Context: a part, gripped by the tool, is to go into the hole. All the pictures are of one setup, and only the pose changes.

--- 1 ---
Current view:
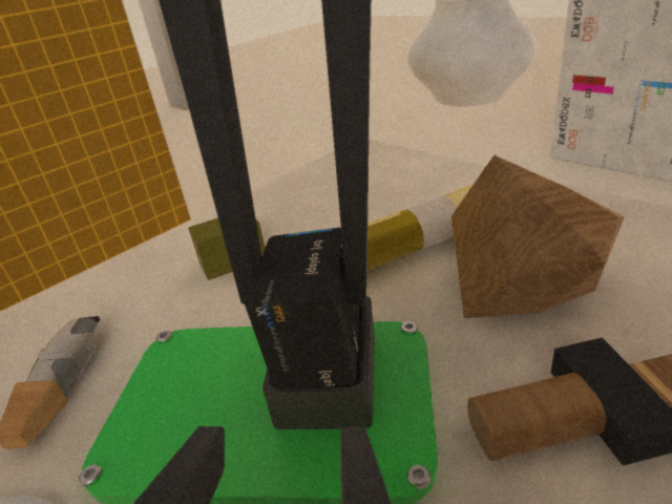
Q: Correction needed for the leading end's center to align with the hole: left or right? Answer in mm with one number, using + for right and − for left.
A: 1

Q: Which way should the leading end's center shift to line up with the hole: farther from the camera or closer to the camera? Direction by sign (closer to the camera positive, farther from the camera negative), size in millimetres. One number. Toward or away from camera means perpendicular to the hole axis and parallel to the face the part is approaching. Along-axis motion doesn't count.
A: -3

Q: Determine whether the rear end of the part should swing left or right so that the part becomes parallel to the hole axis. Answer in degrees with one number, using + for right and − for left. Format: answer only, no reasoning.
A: 4

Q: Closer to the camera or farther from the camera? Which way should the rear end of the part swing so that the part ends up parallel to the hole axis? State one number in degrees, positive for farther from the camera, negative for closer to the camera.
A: -2

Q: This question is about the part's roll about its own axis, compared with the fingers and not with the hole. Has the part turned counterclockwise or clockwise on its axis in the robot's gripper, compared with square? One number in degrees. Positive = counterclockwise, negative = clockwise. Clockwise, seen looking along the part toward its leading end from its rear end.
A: 0

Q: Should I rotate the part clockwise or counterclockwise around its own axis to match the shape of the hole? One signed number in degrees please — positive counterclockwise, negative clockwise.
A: -1
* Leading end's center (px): [319, 343]

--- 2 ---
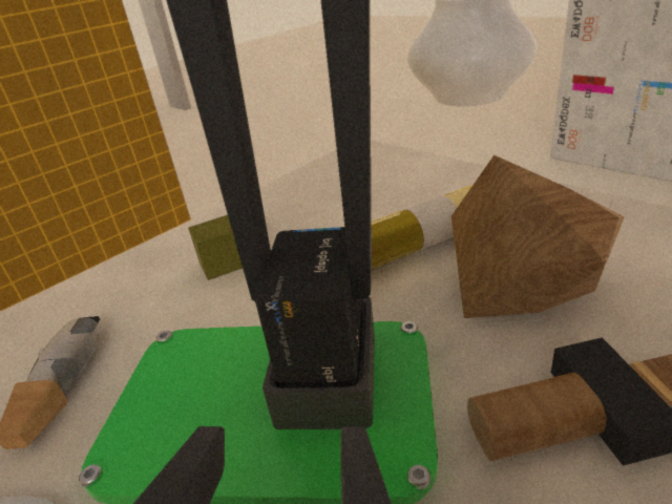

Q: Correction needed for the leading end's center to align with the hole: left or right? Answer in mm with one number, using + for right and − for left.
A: 0

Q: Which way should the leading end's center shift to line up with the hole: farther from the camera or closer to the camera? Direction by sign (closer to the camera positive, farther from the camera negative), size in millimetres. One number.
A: 0

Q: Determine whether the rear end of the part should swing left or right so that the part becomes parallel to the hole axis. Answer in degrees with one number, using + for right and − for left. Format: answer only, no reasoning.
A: 0

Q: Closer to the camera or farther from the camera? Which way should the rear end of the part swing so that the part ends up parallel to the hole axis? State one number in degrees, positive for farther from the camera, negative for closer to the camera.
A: 0

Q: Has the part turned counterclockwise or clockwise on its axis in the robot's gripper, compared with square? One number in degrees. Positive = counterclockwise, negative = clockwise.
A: 0

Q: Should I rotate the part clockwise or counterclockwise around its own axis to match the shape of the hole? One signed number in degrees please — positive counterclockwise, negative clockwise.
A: 0
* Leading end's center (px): [321, 339]

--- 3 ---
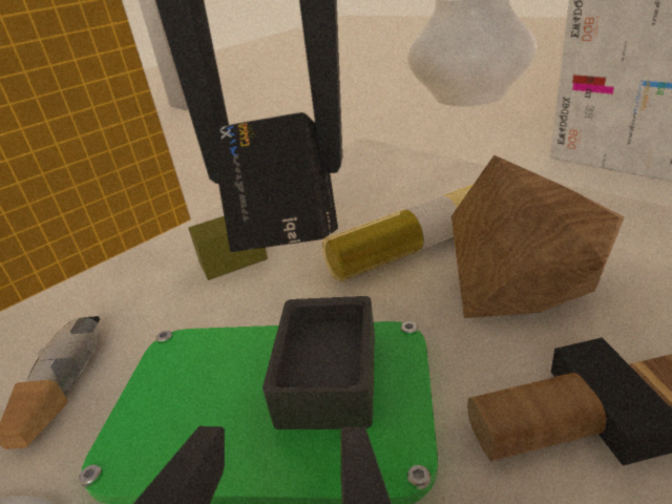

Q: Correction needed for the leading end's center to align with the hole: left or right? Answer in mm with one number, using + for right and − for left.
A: 4

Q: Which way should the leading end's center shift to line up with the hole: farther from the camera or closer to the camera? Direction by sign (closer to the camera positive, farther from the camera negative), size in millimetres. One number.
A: 1

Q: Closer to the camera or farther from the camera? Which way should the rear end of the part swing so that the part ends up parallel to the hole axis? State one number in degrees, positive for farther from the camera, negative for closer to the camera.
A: -27

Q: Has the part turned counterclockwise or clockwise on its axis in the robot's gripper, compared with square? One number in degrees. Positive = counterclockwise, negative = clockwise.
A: -1

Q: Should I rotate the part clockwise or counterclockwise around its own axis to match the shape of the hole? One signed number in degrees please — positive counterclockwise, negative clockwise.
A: -2
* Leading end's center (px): [290, 239]

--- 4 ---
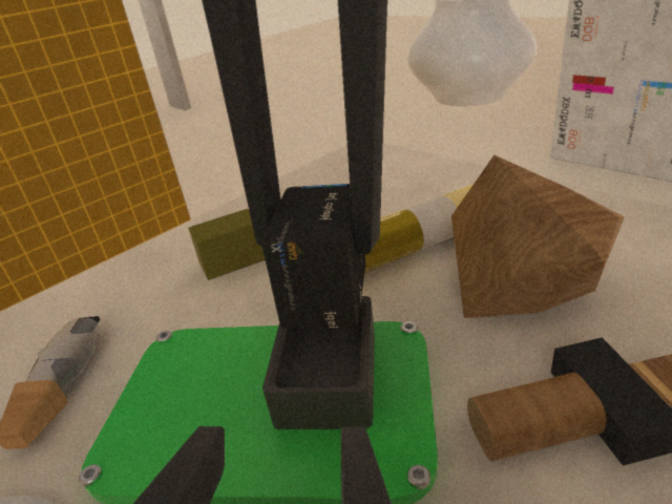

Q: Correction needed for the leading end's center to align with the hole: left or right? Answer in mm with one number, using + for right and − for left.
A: -4

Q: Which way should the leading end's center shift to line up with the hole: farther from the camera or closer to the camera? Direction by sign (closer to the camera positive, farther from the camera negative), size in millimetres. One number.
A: 12

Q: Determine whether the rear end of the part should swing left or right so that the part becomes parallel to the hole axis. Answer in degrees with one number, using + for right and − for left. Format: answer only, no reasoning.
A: 0

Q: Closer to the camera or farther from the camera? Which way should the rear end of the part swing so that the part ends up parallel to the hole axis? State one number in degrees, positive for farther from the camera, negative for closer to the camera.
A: -1

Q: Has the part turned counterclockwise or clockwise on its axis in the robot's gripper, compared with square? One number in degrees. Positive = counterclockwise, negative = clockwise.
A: 10

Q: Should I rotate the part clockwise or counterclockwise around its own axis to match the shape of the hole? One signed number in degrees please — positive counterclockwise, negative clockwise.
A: 2
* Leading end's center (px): [326, 292]

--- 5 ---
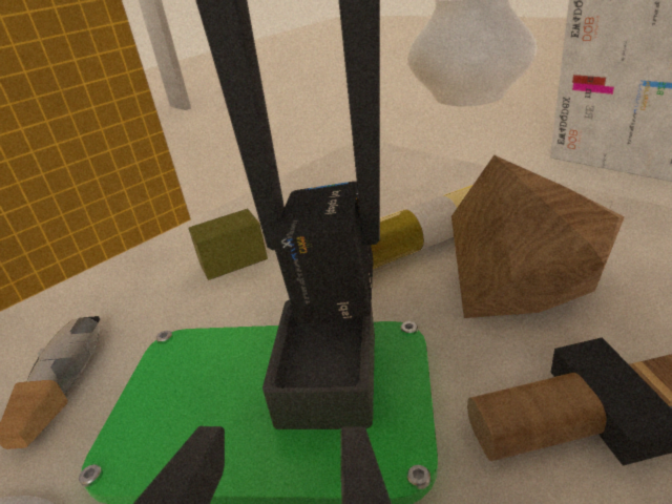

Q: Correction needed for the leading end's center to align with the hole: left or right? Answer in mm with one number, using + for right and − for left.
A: -8

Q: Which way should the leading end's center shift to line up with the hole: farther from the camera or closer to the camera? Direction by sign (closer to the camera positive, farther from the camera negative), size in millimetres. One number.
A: 17

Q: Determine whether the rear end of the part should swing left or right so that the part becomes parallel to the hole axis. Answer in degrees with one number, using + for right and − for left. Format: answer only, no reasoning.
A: 4

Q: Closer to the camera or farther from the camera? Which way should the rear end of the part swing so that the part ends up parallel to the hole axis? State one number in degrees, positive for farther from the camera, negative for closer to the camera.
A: -4

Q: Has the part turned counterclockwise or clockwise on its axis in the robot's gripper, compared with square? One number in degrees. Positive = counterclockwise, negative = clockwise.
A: 0

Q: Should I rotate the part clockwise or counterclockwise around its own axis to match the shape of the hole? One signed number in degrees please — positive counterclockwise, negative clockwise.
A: 0
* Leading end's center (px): [337, 287]
